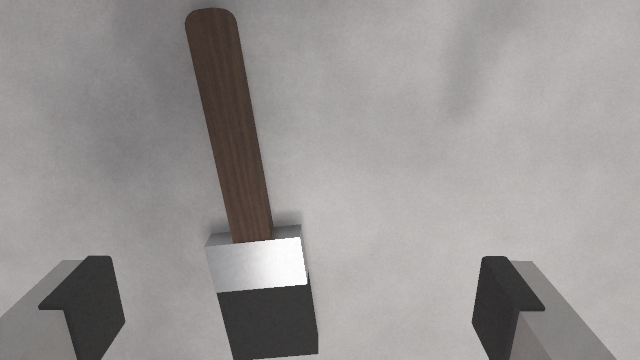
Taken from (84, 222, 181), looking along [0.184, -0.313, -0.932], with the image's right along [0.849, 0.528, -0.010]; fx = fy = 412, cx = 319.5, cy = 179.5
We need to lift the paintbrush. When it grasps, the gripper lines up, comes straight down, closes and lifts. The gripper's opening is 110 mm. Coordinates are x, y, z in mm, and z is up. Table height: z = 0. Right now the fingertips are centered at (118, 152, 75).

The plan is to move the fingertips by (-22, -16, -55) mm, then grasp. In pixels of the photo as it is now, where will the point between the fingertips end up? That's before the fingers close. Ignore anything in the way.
(241, 216)

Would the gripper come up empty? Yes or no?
Yes
